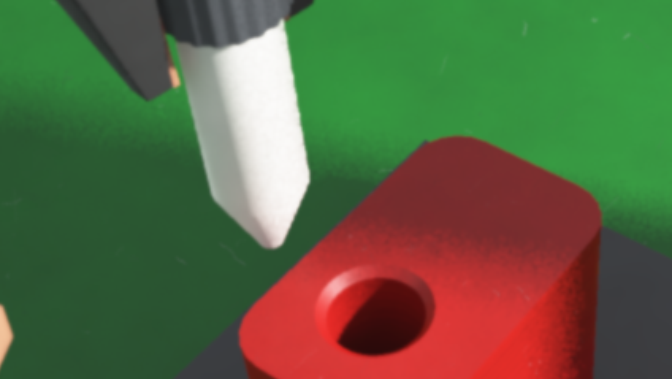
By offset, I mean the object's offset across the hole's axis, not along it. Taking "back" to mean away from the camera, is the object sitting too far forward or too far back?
too far back

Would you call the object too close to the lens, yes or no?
No

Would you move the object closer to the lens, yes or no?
Yes

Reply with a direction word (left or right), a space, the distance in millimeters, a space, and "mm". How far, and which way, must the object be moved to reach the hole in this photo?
right 18.7 mm

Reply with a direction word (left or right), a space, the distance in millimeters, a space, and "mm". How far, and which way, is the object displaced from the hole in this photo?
left 18.7 mm
